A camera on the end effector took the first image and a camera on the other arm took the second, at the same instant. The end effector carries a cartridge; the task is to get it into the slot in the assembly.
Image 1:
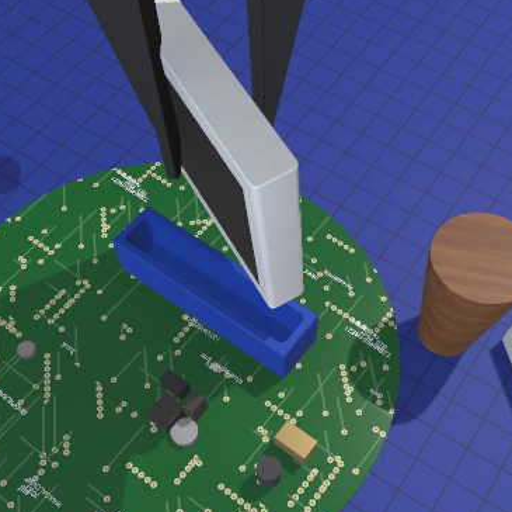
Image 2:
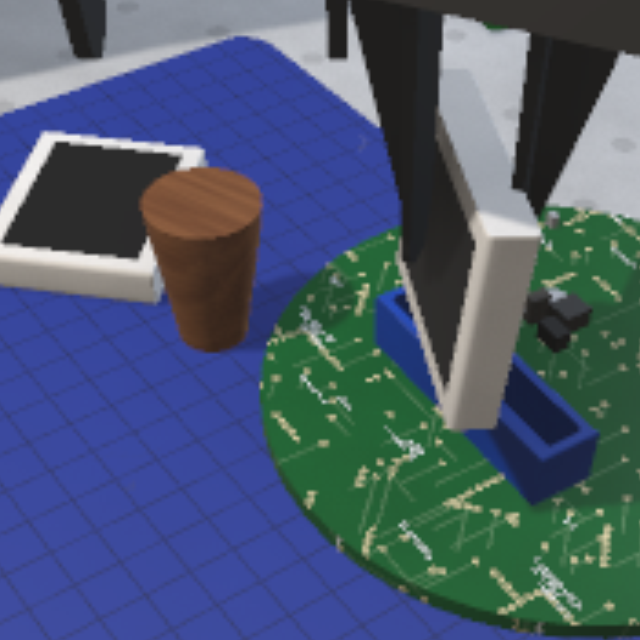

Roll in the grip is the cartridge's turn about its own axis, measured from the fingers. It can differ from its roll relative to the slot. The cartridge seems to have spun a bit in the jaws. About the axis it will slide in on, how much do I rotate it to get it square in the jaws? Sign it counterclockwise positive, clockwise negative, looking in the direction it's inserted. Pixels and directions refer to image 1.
-30.2°

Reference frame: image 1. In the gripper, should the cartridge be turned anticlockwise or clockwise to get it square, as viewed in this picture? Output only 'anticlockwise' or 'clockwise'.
clockwise

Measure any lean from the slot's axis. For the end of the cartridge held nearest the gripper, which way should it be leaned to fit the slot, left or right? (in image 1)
right

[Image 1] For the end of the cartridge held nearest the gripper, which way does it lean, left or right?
left

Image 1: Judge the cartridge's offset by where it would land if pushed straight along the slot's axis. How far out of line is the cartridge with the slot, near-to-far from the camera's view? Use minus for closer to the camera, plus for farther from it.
+8.3 mm

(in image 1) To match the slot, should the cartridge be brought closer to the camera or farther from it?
Closer

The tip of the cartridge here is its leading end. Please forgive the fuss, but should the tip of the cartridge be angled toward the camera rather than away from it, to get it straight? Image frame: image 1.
Yes

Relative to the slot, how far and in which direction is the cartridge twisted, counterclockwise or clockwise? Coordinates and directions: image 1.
It's twisted 23.4° clockwise.

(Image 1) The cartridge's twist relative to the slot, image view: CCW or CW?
CW

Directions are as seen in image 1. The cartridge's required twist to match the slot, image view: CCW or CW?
CCW

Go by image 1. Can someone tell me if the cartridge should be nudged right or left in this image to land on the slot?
It should be nudged left.
